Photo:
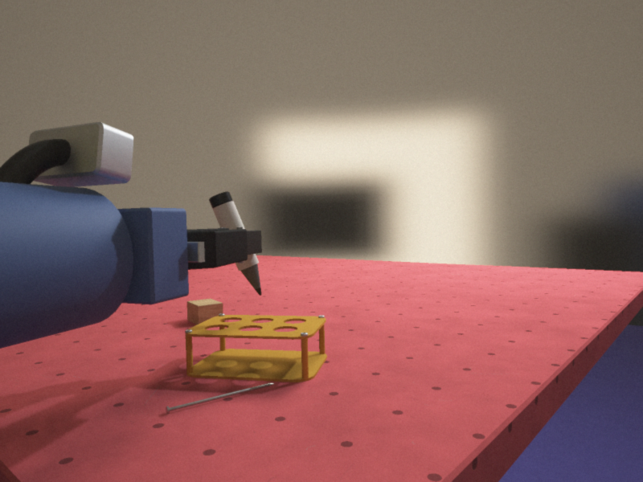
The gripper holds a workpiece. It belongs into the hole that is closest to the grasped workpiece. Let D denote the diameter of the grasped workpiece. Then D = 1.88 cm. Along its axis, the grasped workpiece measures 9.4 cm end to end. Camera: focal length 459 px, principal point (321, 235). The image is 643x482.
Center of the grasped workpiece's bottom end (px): (260, 295)
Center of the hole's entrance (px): (262, 320)
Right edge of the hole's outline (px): (273, 319)
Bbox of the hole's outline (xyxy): [250, 317, 273, 322]
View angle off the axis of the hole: 78°
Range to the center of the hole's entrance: 40.6 cm
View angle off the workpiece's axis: 84°
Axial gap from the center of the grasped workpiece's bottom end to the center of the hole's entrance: 2.14 cm
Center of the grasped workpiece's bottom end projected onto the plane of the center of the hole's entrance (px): (261, 319)
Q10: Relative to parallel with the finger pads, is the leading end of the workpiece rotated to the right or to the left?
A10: Right
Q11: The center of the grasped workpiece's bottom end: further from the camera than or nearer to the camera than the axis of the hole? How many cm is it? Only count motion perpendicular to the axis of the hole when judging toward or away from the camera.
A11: Can't tell exactly from this view: somewhere between 0.70 cm nearer and 1.00 cm further. A closer look or another angle would help.
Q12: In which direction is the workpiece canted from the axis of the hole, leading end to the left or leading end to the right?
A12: Right
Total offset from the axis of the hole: 0.24 cm
